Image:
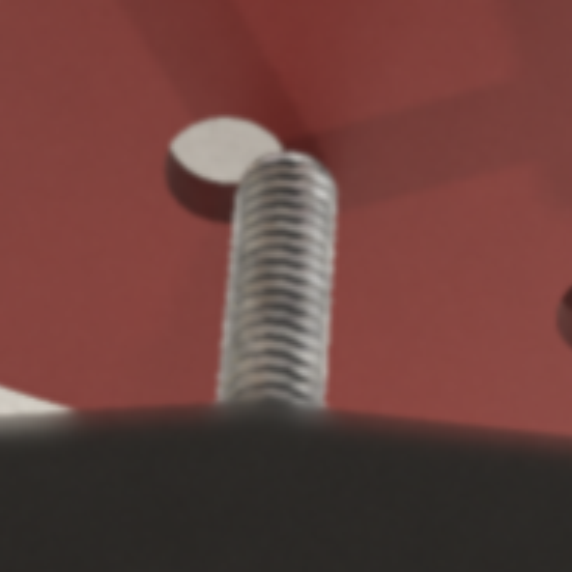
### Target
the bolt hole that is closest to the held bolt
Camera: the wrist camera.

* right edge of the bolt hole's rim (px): (288, 174)
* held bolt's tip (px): (287, 188)
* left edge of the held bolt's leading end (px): (238, 185)
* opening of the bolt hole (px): (226, 172)

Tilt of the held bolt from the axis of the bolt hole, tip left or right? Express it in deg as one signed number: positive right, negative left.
2.2

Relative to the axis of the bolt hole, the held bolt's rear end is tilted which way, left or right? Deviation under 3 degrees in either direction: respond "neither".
neither
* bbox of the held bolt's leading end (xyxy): [239, 148, 335, 226]
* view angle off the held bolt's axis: 39.5 degrees
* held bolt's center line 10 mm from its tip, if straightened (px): (284, 320)

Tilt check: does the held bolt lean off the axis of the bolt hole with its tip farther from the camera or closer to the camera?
closer
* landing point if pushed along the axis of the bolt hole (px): (287, 184)

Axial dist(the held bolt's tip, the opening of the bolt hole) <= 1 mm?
yes
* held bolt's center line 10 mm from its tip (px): (276, 328)

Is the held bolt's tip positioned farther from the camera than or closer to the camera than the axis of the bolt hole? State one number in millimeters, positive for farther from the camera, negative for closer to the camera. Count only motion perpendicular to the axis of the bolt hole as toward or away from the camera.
0.6

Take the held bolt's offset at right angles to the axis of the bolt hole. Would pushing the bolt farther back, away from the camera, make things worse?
Yes
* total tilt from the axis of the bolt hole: 3.7 degrees
